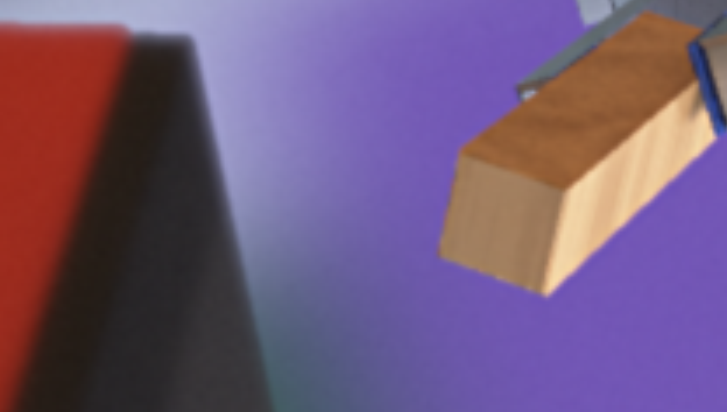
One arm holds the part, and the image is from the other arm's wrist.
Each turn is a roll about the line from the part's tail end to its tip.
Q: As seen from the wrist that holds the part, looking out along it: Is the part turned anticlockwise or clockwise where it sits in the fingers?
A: Anticlockwise
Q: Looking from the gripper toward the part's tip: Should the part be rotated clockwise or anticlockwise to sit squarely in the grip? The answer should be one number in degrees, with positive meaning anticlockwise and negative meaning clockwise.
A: -32
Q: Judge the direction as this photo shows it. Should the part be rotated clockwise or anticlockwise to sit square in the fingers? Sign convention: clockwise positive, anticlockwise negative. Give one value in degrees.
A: -32
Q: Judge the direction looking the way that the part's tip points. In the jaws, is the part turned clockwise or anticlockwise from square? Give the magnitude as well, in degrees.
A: Anticlockwise, 32°
